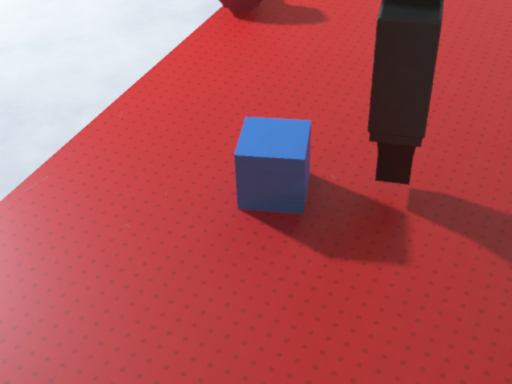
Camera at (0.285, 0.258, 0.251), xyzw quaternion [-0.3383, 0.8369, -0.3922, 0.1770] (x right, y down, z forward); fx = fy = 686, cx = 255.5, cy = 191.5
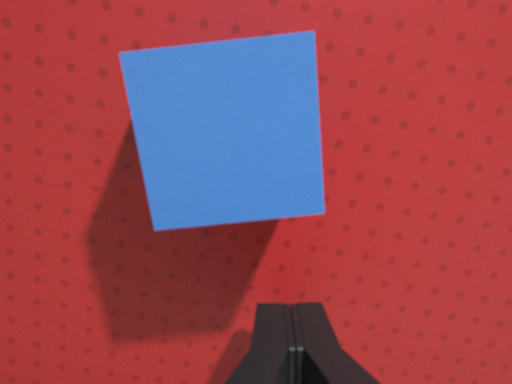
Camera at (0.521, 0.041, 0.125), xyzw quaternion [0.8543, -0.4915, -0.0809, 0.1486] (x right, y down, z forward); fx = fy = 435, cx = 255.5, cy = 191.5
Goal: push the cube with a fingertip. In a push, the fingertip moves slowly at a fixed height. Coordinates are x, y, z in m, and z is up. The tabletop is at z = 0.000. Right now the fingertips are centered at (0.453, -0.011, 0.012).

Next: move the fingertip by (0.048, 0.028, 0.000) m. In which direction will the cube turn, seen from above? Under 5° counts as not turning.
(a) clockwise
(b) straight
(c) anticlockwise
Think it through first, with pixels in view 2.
The push goes from (289, 328) to (294, 154).
In view 2, it goes mostly up.
The center of mass is at (232, 121). Projected to the push's height, it's at (233, 116).
The push's line passes right of the center of mass.
Pushing up, right of the center of mass, turns it counterclockwise.
Answer: c
